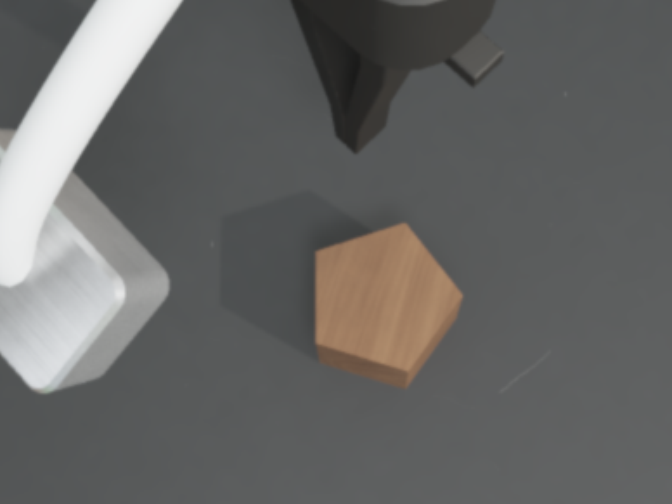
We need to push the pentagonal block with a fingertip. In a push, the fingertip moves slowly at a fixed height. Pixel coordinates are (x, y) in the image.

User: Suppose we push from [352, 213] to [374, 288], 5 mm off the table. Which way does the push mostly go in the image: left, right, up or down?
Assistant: down

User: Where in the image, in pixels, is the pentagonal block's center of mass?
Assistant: [381, 308]

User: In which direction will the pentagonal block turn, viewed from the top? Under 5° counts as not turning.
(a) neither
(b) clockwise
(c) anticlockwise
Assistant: a
